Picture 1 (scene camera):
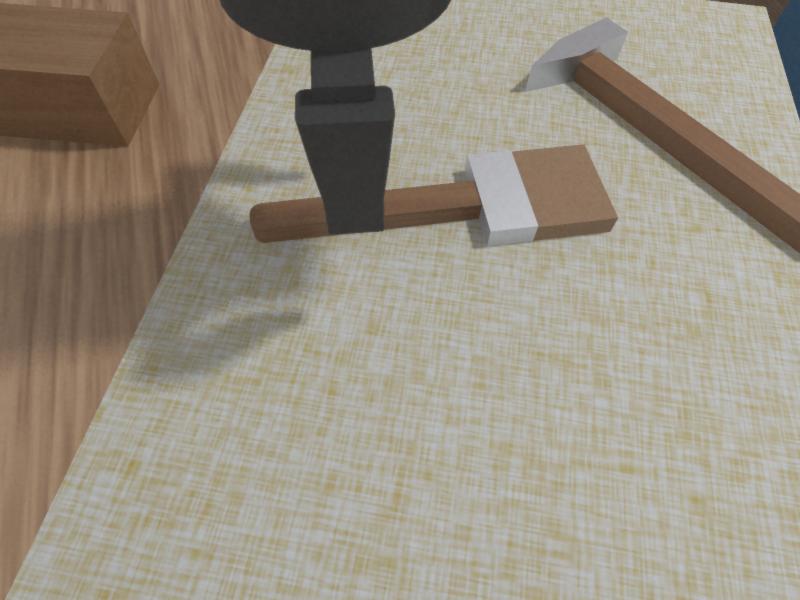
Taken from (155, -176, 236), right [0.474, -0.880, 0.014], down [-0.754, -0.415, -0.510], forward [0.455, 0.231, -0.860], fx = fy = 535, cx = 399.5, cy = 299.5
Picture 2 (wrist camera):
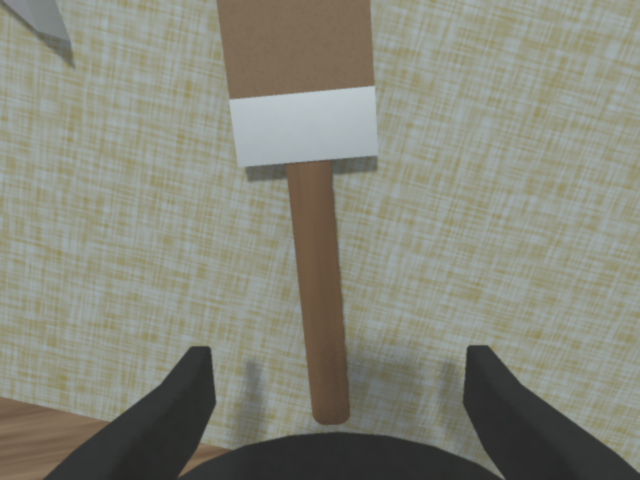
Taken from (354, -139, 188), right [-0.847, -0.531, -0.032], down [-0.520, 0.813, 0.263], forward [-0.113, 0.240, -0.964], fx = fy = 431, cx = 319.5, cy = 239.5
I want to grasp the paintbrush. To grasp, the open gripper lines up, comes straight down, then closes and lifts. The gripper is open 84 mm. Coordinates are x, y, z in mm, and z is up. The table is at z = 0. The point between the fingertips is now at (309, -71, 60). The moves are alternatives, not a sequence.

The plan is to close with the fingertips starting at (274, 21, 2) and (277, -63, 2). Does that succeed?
No

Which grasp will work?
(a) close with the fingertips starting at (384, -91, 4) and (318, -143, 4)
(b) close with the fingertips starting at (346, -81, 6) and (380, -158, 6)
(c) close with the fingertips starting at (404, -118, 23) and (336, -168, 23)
(a)

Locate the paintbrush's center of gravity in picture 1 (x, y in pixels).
(473, 199)
